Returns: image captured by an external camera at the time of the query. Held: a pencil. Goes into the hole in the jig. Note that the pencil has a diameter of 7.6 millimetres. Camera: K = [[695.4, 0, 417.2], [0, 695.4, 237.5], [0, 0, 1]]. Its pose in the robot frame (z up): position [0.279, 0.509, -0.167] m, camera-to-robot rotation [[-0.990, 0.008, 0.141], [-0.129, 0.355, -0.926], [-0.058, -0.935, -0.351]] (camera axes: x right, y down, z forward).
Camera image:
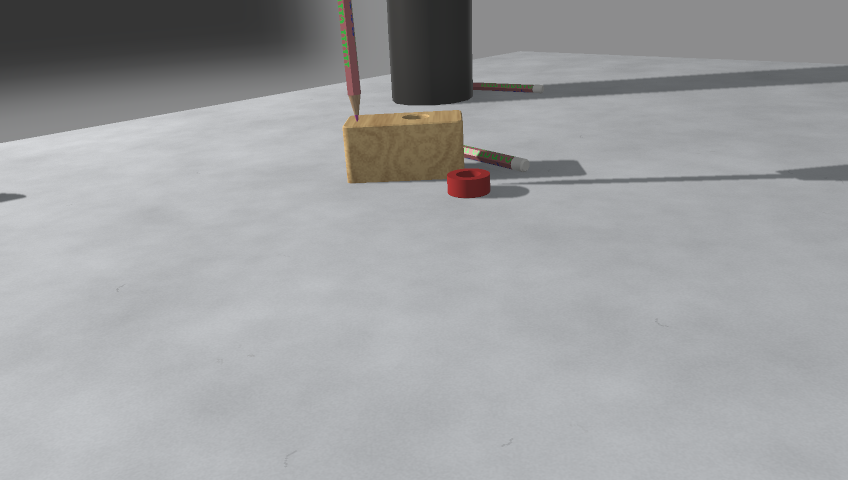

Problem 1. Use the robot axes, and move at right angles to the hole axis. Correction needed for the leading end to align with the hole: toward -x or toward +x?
-x
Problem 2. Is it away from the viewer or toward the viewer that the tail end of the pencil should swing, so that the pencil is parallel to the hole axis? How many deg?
Toward, 4°
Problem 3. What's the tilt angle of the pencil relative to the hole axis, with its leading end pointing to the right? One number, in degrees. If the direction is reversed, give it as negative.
1
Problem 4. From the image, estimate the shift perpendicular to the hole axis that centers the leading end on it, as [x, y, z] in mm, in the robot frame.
[-27.2, -28.9, 0.0]
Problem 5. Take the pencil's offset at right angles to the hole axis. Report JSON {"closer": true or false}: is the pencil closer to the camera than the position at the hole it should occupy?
{"closer": true}
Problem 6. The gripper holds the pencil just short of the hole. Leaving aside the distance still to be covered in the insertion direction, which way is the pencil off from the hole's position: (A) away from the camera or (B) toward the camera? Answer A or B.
B
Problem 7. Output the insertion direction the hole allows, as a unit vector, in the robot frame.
[0.00, 0.00, -1.00]
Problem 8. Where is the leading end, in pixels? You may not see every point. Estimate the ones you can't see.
(357, 121)
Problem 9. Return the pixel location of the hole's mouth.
(415, 116)
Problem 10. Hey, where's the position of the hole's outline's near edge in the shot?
(416, 118)
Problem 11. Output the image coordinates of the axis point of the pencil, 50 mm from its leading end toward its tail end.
(346, 23)
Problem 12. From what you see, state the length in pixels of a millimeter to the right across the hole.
1.8
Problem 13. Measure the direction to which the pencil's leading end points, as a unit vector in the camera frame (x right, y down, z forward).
[0.08, 0.96, 0.28]
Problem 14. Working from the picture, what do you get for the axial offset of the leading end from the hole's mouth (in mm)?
3.9 mm
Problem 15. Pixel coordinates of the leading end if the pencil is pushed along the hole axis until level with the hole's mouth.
(358, 128)
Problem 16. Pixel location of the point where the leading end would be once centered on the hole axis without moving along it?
(415, 109)
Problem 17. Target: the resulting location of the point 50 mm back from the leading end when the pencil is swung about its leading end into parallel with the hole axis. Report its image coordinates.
(348, 23)
